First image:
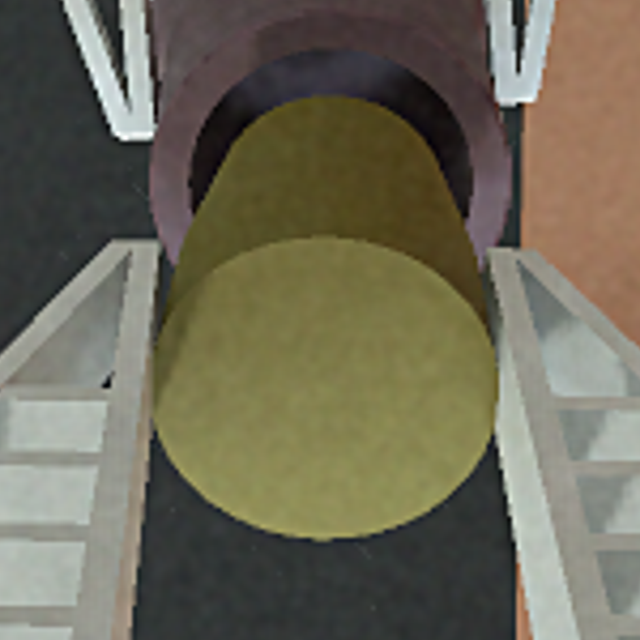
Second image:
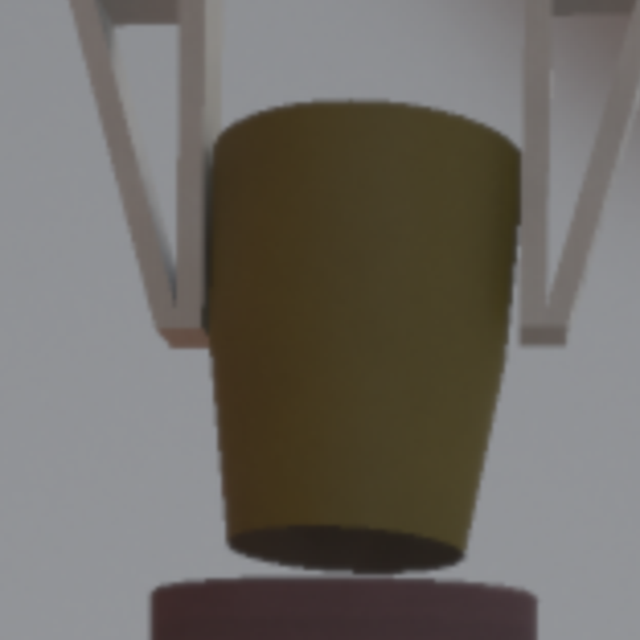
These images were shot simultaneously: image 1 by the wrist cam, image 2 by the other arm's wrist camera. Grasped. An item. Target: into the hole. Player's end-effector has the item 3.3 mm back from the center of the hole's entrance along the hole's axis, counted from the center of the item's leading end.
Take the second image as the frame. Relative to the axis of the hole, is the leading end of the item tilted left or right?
Left
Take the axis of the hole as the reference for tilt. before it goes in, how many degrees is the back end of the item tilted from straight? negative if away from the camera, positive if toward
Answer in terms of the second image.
-5°
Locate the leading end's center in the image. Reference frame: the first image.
[330, 200]
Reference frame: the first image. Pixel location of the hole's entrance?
[331, 186]
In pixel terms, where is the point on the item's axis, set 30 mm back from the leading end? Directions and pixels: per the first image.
[324, 389]
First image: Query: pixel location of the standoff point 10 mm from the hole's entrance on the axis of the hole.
[333, 230]
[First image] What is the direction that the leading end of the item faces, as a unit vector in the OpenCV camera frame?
[0.03, -0.51, 0.86]
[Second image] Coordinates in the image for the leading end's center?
[345, 551]
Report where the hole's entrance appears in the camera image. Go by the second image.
[343, 593]
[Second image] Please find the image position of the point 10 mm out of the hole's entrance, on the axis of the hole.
[345, 463]
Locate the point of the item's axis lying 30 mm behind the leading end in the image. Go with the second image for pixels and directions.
[368, 169]
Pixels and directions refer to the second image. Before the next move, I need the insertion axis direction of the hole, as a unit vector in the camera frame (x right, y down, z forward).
[-0.02, 1.00, 0.05]
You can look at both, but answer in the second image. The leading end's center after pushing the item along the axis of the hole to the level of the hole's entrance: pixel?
[345, 593]
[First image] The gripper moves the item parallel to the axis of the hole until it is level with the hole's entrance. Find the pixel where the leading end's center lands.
[329, 186]
